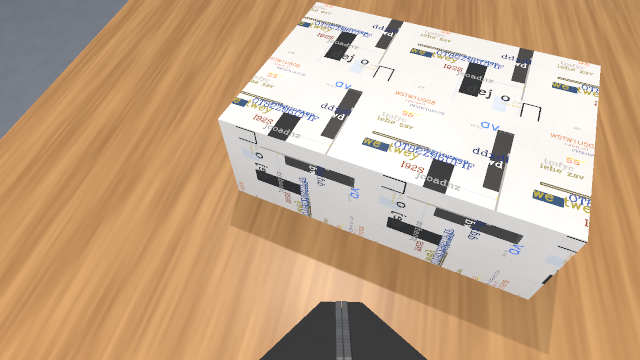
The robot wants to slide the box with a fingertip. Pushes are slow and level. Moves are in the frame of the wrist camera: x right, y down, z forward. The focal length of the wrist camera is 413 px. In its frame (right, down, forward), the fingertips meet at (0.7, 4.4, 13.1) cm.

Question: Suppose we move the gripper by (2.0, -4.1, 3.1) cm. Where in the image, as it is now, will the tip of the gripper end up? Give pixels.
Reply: (388, 187)

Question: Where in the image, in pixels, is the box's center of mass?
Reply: (409, 131)

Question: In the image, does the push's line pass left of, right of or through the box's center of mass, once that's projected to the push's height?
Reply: Through it

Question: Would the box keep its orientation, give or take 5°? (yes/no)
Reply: yes
